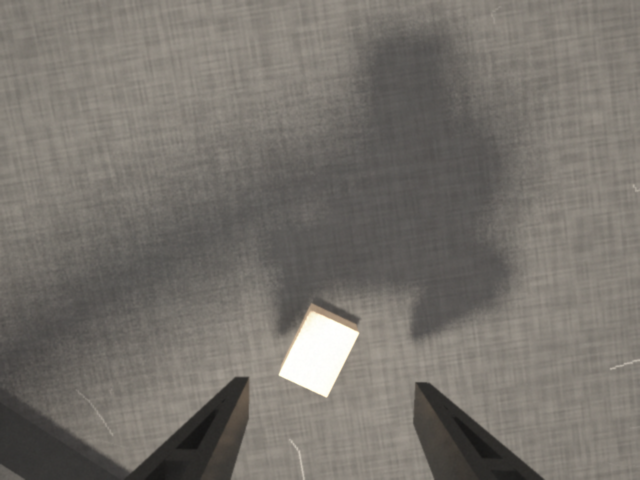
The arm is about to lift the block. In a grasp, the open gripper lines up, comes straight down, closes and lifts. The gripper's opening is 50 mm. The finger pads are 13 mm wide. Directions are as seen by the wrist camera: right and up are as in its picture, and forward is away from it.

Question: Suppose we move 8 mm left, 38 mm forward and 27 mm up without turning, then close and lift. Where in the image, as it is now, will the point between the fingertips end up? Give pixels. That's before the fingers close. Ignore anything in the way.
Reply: (309, 293)

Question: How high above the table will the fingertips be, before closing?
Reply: 4 mm

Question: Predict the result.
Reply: A finger catches its edge, and pushes it aside.

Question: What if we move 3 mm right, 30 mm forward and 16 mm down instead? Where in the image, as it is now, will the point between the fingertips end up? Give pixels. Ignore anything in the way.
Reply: (336, 410)
